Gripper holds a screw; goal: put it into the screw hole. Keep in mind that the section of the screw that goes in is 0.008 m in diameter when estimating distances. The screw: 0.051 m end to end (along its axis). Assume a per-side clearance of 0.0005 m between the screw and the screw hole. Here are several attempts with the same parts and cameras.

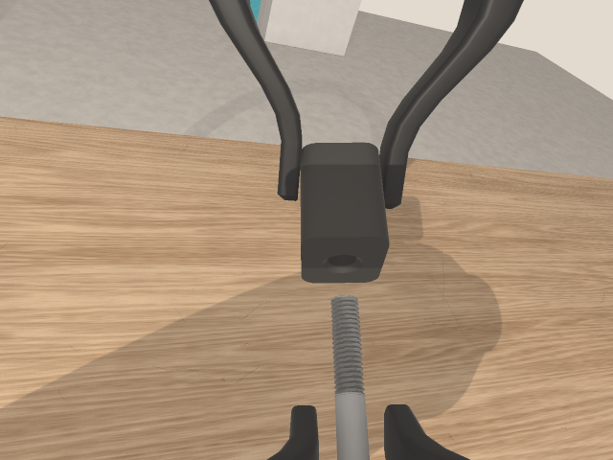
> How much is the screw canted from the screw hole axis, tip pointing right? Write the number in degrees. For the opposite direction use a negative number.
0
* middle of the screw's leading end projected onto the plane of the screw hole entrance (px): (342, 264)

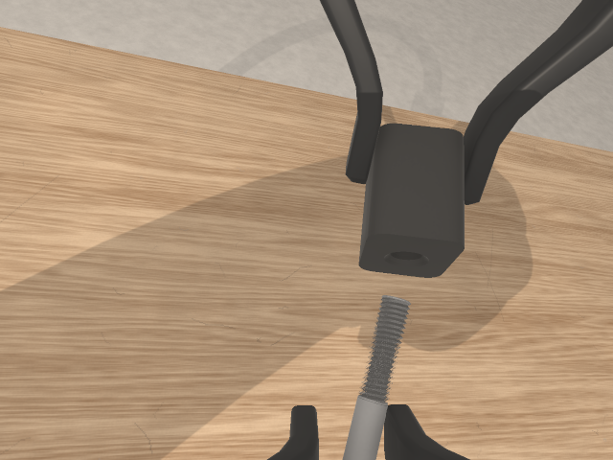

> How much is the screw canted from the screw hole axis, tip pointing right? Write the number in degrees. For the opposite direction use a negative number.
10
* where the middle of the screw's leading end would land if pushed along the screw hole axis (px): (398, 256)

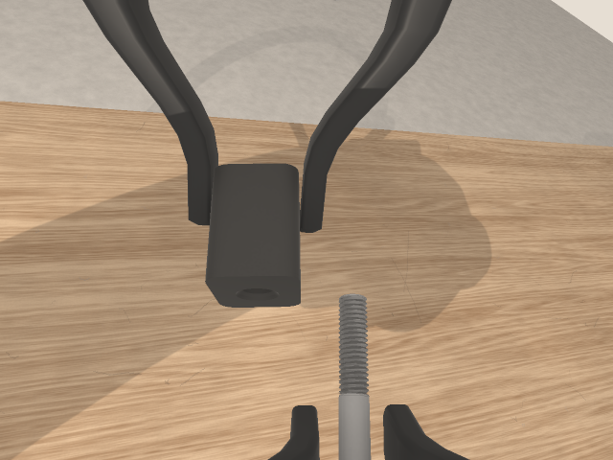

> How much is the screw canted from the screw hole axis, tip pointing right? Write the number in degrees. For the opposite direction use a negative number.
3
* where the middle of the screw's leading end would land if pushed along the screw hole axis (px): (352, 293)

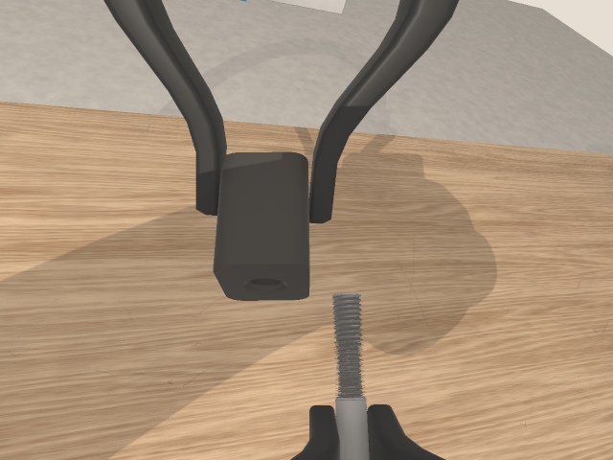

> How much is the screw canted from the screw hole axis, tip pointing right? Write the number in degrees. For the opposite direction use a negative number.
0
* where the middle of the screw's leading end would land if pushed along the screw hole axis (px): (345, 282)

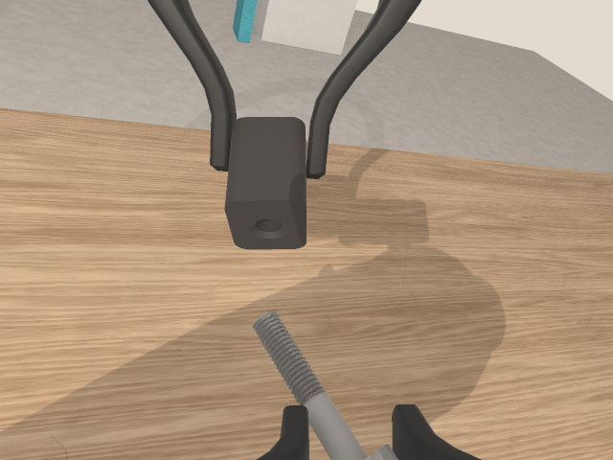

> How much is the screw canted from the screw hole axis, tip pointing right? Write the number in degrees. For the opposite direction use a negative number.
-31
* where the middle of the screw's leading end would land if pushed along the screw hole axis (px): (267, 226)

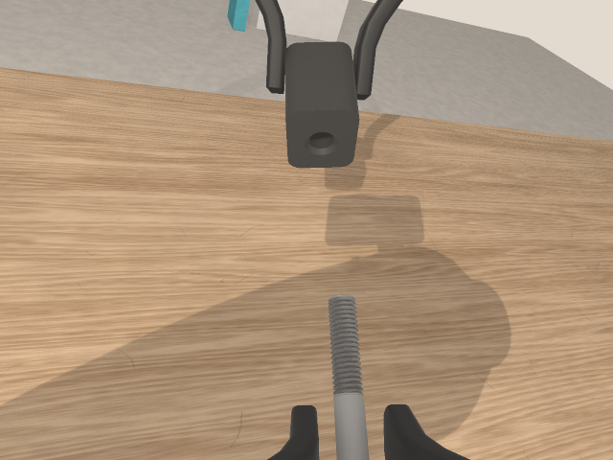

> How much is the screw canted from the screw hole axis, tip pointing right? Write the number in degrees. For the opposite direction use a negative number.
0
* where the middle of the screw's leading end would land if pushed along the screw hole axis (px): (330, 138)

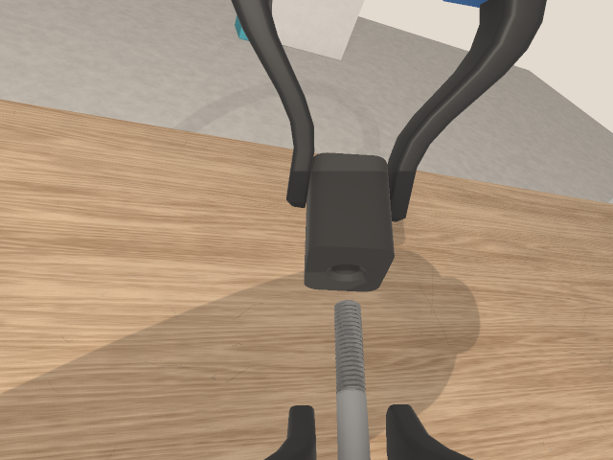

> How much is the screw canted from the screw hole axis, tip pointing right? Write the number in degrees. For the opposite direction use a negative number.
-1
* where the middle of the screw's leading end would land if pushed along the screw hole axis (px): (346, 275)

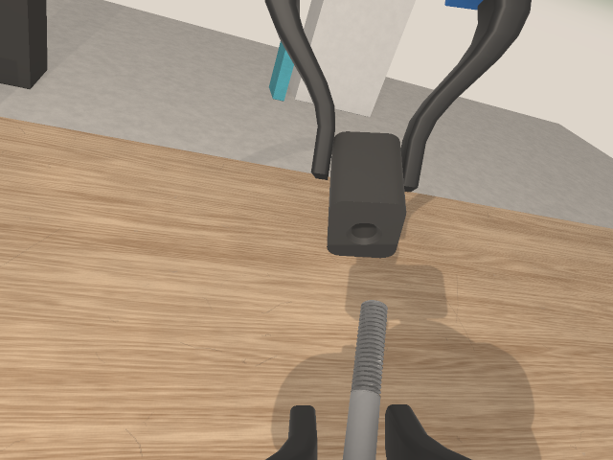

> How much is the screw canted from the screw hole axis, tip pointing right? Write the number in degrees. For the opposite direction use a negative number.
6
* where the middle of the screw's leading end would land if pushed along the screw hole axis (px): (372, 227)
